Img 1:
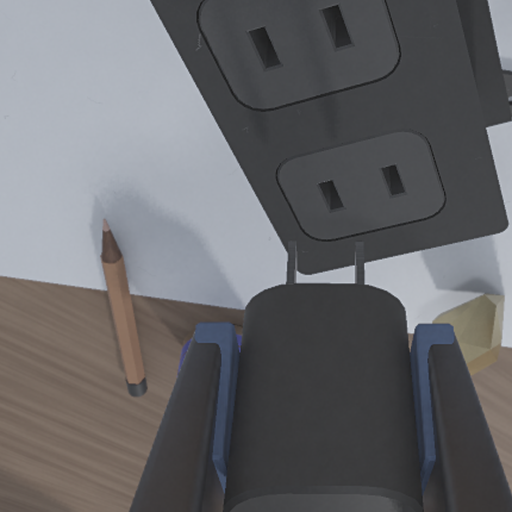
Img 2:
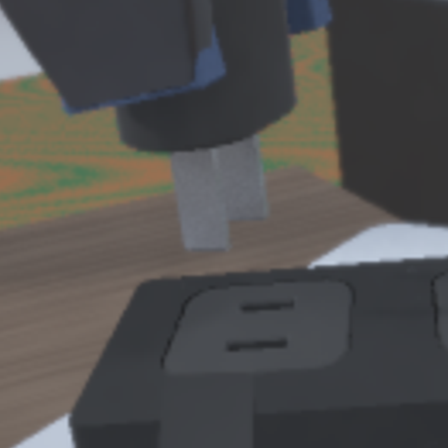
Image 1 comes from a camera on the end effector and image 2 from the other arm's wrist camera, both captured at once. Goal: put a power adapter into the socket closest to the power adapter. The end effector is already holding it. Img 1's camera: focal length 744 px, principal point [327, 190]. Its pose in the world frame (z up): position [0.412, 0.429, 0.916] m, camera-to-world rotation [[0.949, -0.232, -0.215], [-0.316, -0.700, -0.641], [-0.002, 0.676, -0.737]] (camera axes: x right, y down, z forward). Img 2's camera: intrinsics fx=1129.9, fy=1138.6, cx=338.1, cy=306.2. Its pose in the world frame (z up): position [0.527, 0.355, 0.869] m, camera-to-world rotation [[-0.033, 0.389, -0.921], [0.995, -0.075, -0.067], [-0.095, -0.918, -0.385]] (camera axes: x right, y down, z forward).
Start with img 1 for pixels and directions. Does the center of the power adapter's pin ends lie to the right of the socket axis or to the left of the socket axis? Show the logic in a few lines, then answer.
Tip at [325, 250], socket at [362, 189]
Gap along the axis ≈ 10.0 mm
Pushed straight in, it lands at [326, 214]
Its miss has a component of 36.6 px to the left
Scale that way ≈ 5.02 px/mm
Offset = 36.6 / 5.02 = 7.3 mm
Final answer: Left
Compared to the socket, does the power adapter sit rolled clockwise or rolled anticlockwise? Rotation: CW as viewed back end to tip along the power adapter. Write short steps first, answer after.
Across its tip, its midline runs from [289, 250] to [362, 251]
Matched to the socket, that would run from [291, 258] to [361, 243]
So it's rolled about 19° clockwise
Final answer: Clockwise
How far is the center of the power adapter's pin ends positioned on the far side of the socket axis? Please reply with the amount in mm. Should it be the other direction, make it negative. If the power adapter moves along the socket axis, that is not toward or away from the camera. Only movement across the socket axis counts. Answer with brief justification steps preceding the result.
Img 1: tip at [325, 250], socket at [362, 189]
Img 2: tip at [228, 234], socket at [262, 323]
Let g be the gap along the axis, d the offset away from img 1's camera, and s the offset to the right in img 1
s ≈ -7.3 mm
In img 1 it looks 11.5 mm out along the axis: 0.68 g + 0.74 d + 0.03 s = 11.5
In img 2 it looks -3.0 mm across the axis (right is positive): -0.91 d - 0.43 s = -3.0
Solving: g = 9.9 mm, d = 6.7 mm
Final answer: 6.7
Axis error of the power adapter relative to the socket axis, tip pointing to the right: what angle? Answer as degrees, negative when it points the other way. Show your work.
Tip at [325, 250]
30 mm back along its center line: [324, 387]
If it were straight, that would be at [325, 386]
The difference has a component of 0.9 px to the left
At about 6.13 px/mm, that's 0.9 / 6.13 = 0.1 mm
Its back end leans asin(0.1 / 30) = 0° that way
Final answer: 0
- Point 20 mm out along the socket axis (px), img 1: [365, 265]
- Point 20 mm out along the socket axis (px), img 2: [243, 180]
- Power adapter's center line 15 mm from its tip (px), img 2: [212, 128]
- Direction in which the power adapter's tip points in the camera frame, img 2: [0.11, 0.92, 0.38]
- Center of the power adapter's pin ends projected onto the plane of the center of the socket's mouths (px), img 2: [238, 300]
